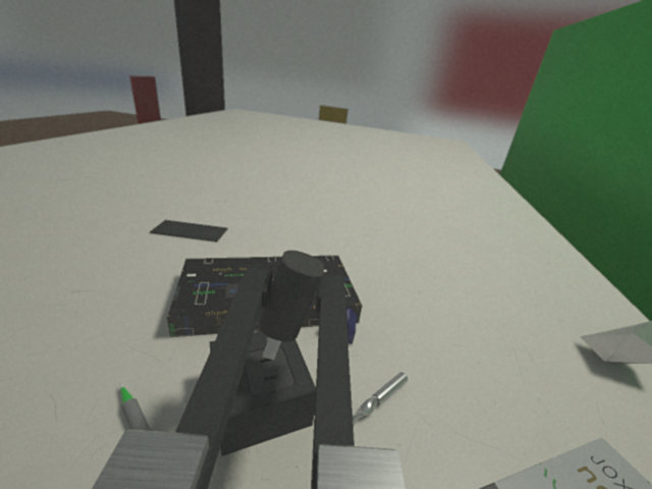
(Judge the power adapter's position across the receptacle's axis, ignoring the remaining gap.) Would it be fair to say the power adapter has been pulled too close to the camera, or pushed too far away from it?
pulled
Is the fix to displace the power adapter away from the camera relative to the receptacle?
Yes
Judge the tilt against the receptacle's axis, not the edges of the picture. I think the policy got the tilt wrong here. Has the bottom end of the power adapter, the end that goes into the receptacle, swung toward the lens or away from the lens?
toward
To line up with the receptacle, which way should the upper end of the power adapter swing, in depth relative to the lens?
Toward the lens
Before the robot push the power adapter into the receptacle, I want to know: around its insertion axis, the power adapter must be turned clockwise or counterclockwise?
Counterclockwise
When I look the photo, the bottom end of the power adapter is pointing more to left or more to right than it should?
left
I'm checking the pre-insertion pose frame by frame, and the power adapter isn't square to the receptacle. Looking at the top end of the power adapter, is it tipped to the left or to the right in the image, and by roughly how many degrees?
To the right, about 16°
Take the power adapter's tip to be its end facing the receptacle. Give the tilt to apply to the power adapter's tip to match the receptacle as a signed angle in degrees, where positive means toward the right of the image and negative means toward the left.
+16°
